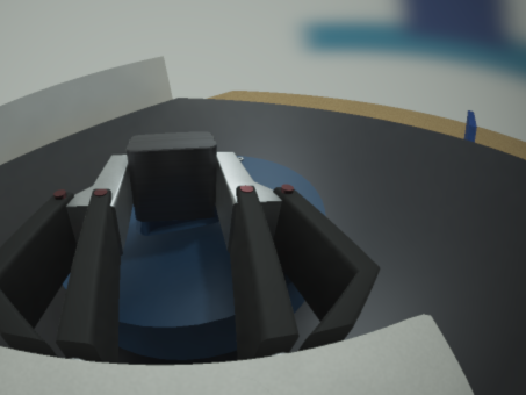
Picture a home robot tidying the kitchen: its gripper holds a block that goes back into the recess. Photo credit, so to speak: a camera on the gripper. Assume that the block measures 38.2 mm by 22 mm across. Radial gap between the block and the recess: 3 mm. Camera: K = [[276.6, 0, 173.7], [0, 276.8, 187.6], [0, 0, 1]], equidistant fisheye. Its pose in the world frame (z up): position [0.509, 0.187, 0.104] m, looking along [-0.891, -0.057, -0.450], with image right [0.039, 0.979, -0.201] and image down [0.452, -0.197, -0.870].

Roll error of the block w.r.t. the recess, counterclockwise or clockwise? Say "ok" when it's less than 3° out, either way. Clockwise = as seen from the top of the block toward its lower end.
ok

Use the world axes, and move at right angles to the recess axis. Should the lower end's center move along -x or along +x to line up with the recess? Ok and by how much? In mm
-x, 8.0 mm

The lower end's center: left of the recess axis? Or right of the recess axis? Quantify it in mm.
left, 2.1 mm

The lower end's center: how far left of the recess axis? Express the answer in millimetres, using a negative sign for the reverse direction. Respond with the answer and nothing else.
2.1

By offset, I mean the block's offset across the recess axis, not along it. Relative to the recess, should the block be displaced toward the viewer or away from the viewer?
Away from the viewer

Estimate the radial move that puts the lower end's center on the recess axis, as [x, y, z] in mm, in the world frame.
[-8.0, 1.5, 0.0]

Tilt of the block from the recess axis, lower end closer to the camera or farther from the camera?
farther

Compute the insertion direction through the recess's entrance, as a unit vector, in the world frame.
[0.00, 0.00, -1.00]
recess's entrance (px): [180, 212]
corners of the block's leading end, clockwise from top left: [139, 199], [209, 195], [215, 218], [135, 222]
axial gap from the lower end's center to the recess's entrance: 7.9 mm
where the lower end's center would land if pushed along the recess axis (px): [178, 221]
